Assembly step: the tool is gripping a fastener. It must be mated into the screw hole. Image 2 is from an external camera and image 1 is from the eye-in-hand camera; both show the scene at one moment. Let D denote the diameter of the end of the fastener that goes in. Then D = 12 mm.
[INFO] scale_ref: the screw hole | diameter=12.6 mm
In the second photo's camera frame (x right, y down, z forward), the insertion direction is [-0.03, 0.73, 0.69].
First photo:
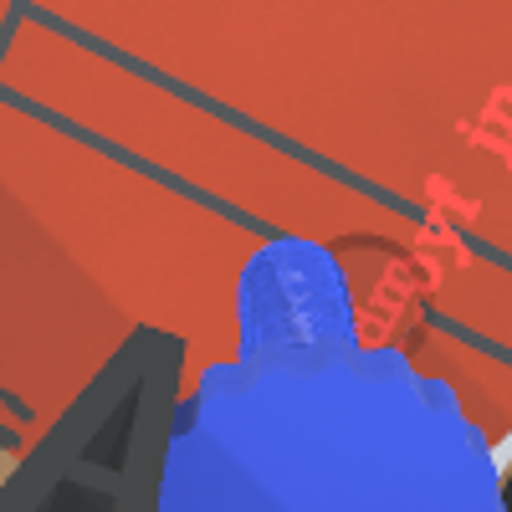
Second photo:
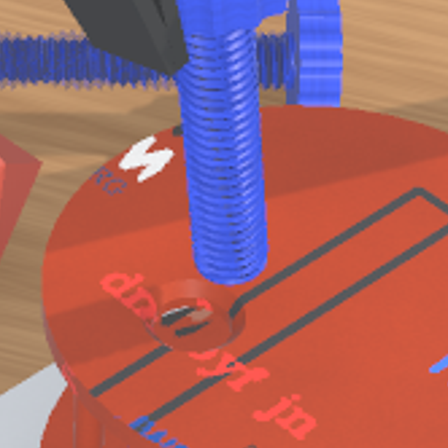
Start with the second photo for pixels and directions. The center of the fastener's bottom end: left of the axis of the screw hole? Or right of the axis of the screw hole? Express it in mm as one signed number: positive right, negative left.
5
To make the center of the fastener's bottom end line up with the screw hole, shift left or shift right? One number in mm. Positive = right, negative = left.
-5
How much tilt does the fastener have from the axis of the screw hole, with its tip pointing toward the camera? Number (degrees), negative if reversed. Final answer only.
-7
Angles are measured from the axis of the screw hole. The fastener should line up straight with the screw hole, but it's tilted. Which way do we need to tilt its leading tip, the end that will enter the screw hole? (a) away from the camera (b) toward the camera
b
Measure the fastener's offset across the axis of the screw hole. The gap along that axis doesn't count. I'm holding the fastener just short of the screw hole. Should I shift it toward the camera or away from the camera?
I should shift it toward the camera.
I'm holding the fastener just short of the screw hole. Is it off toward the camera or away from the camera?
It's off away from the camera.
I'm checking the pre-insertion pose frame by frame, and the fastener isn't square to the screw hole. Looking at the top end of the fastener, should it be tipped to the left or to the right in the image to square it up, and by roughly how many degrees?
To the right, about 6°
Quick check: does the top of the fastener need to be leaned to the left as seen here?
No.
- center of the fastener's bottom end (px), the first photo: [292, 288]
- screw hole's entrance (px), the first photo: [362, 305]
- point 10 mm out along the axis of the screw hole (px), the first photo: [355, 324]
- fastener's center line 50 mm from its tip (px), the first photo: [309, 446]
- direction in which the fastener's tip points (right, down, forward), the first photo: [-0.09, -0.32, 0.94]
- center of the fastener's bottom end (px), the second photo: [231, 258]
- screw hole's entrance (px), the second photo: [193, 315]
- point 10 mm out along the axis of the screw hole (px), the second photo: [196, 269]
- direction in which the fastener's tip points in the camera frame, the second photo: [0.09, 0.64, 0.76]
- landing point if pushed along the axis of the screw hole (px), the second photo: [228, 292]
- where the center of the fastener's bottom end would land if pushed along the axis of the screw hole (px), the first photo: [300, 274]
